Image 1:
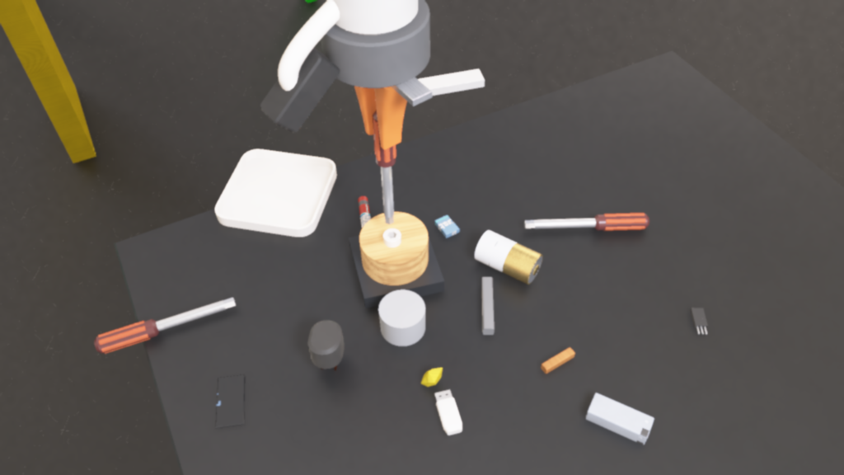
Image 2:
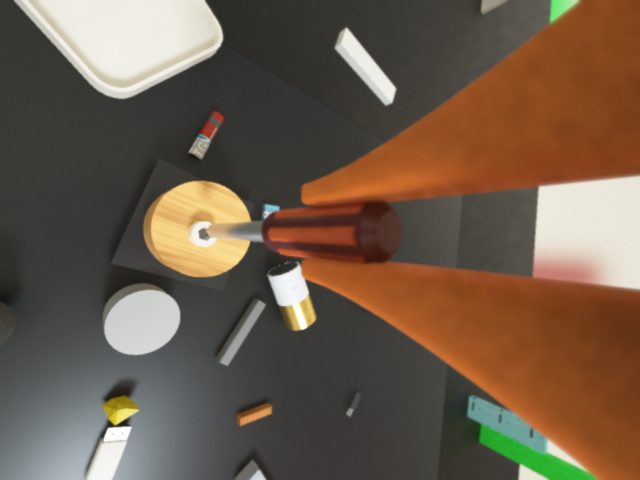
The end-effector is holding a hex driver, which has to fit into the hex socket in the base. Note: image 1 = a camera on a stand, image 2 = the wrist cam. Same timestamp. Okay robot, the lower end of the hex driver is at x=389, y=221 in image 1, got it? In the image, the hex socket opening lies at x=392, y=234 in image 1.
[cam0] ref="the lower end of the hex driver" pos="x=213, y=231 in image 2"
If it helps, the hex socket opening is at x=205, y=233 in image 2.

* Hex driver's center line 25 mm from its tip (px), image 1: x=388, y=203
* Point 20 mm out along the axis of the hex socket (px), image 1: x=391, y=221
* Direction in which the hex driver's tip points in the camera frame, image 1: [0.01, 0.66, 0.76]
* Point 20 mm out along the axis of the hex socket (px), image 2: x=215, y=234
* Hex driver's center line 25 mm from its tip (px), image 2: x=229, y=231
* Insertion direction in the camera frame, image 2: [-0.65, -0.02, 0.76]
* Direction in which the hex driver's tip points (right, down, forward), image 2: [-0.65, -0.02, 0.76]
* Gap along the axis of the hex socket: 18 mm
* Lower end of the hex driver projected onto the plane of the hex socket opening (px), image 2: x=204, y=231
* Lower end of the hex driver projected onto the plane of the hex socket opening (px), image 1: x=390, y=234
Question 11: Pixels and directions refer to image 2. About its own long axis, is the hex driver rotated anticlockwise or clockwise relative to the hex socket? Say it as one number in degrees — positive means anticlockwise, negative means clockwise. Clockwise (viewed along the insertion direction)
21
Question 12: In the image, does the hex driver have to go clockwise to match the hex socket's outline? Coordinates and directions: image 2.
Yes.
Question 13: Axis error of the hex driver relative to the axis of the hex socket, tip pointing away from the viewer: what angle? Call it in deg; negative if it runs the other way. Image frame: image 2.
0
